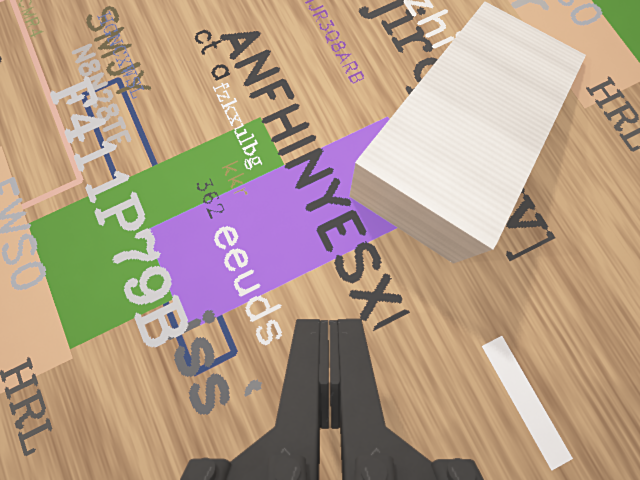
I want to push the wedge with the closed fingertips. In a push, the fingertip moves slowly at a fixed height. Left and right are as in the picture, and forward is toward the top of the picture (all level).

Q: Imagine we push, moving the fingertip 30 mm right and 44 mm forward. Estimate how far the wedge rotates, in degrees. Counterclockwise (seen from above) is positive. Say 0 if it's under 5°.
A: 0

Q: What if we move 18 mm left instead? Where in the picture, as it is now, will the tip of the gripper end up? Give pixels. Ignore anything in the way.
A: [270, 341]

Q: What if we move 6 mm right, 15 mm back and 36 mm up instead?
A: [359, 437]

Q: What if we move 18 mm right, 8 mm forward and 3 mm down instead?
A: [386, 314]

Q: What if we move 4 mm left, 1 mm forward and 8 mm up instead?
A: [316, 339]
